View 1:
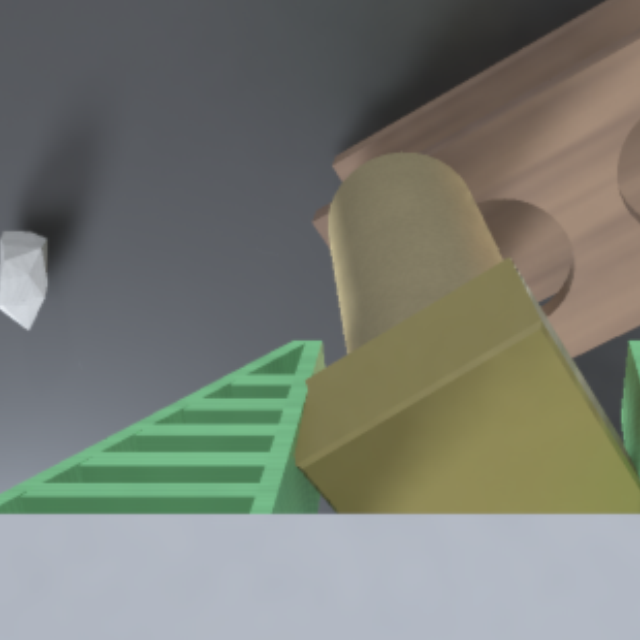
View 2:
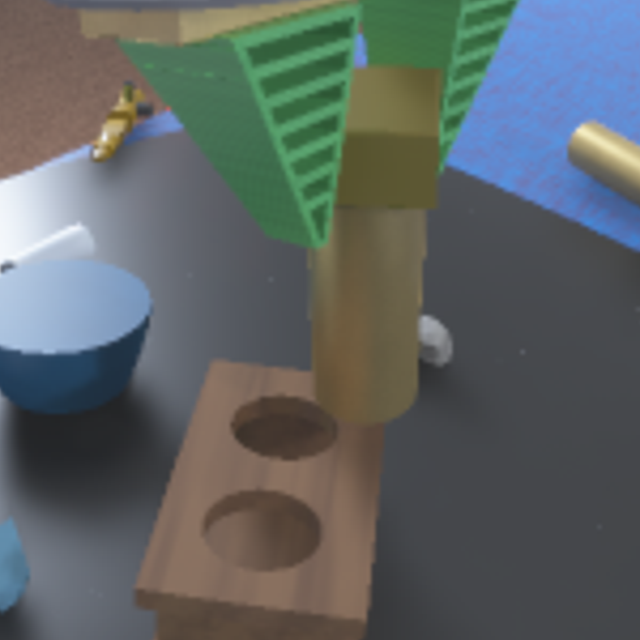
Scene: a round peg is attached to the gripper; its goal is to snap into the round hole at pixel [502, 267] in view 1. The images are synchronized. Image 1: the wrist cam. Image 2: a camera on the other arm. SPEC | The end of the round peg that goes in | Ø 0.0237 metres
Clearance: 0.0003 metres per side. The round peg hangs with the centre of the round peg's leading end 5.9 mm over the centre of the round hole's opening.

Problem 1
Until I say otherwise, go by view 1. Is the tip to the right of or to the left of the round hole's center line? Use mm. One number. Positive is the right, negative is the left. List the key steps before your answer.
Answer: Tip at (402, 222), round hole at (502, 267)
Gap along the axis ≈ 5.9 mm
Pushed straight in, it lands at (404, 208)
Its miss has a component of 101.7 px to the left
Scale that way ≈ 6.04 px/mm
Offset = 101.7 / 6.04 = 16.8 mm
=> -16.8

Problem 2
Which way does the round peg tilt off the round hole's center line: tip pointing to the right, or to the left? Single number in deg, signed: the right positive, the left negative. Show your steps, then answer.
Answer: Tip at (402, 222)
50 mm back along its center line: (449, 374)
If it were straight, that would be at (376, 376)
The difference has a component of 73.2 px to the right
At about 8.29 px/mm, that's 73.2 / 8.29 = 8.8 mm
Its rear end leans asin(8.8 / 50) = 10° that way, so its tip points to the left
=> -10

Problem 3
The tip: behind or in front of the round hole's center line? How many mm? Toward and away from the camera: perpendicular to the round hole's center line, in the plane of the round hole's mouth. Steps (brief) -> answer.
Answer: View 1: tip at (402, 222), round hole at (502, 267)
View 2: tip at (365, 392), round hole at (284, 426)
Let g be the gap along the axis, d the offset away from view 1's camera, and s the offset to the right in view 1
s ≈ -16.8 mm
In view 1 it looks -7.8 mm out along the axis: 0.4 g + 0.91 d + 0.1 s = -7.8
In view 2 it looks 9.2 mm out along the axis: 0.8 g + 0.37 d - 0.47 s = 9.2
Solving: g = 6.0 mm, d = -9.3 mm
=> In front, 9.3 mm

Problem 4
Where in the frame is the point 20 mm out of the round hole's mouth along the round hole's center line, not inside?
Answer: (504, 320)

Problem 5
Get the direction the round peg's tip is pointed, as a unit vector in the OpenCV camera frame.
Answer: [-0.17, -0.52, 0.84]

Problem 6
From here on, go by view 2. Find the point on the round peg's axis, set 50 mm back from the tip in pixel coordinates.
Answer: (365, 207)

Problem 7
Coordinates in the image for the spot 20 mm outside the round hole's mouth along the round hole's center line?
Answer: (290, 351)

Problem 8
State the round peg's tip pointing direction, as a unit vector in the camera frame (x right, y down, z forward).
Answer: [0.04, 0.71, 0.70]

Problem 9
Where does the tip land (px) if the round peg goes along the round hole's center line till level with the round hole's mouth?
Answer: (362, 413)

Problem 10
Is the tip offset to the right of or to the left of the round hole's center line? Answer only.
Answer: Right

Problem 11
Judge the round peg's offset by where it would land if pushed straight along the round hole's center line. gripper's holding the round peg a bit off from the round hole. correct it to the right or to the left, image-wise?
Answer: to the left

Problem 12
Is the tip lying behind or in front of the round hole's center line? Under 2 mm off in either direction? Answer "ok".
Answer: Behind

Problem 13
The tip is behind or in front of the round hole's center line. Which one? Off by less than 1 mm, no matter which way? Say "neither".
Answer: Behind
